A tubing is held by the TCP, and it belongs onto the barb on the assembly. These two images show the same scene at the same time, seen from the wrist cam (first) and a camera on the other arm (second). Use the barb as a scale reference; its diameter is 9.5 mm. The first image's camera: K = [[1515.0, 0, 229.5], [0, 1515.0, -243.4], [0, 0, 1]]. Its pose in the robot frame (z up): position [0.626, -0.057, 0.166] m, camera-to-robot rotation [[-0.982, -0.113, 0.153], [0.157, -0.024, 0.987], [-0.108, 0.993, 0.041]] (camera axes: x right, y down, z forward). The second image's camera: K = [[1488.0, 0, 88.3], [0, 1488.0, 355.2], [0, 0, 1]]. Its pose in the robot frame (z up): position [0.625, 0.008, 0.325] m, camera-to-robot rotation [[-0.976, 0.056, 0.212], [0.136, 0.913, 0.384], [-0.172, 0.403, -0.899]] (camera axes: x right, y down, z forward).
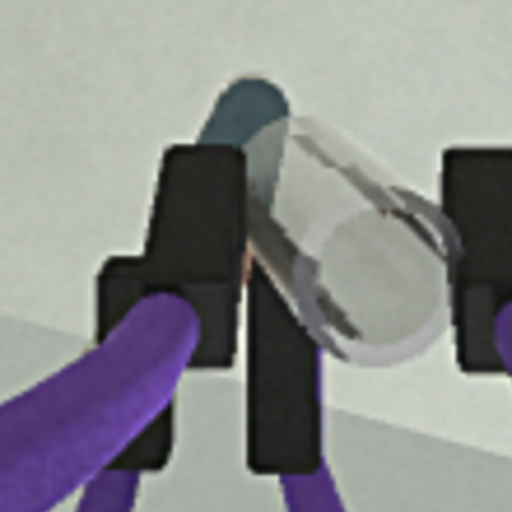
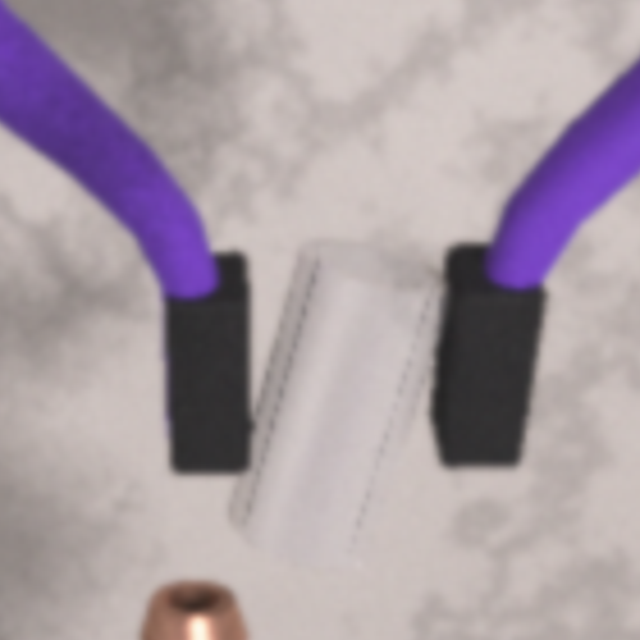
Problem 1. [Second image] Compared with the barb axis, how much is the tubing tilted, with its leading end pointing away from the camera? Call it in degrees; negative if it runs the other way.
+2
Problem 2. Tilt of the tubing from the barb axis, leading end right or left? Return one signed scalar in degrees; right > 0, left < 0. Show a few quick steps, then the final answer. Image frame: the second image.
Leading end at (298, 533)
20 mm back along its center line: (358, 327)
If it were straight, that would be at (297, 318)
The difference has a component of 61.1 px right
At about 11.91 px/mm, that's 61.1 / 11.91 = 5.1 mm
Its back end leans asin(5.1 / 20) = 15° that way, so its leading end points left
=> -15
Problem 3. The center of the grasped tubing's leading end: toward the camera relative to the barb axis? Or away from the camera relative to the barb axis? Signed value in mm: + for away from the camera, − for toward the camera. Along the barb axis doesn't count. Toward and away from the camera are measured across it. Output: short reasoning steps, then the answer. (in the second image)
The second image: leading end at (298, 533), barb at (192, 599)
The first image: leading end at (299, 189), barb at (196, 270)
Let g be the gap along the axis, d the offset away from the second image's camera, and s the offset to the right in the second image
s ≈ 9.2 mm
In the second image it looks 5.6 mm out along the axis: 0.89 g + 0.45 d - 0.02 s = 5.6
In the first image it looks -9.6 mm out along the axis: 0.26 g - 0.92 d - 0.3 s = -9.6
Solving: g = 2.4 mm, d = 8.1 mm
=> +8.1
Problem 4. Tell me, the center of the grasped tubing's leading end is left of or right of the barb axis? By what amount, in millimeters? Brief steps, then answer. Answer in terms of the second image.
Leading end at (298, 533), barb at (192, 599)
Gap along the axis ≈ 2.4 mm
Pushed straight on, it lands at (298, 557)
Its miss has a component of 105.7 px right
Scale that way ≈ 11.5 px/mm
Offset = 105.7 / 11.5 = 9.2 mm
=> Right, 9.2 mm
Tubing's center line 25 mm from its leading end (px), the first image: (378, 274)
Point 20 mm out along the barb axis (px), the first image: (172, 337)
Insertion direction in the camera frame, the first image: [0.07, 0.08, 0.99]
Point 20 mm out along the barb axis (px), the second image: (187, 376)
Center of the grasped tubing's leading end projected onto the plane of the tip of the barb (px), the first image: (300, 184)
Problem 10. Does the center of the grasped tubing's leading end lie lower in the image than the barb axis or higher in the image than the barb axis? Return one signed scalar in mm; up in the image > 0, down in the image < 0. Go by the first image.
+7.9
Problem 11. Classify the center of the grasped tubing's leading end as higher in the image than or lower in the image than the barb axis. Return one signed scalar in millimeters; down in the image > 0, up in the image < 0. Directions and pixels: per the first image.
-7.9
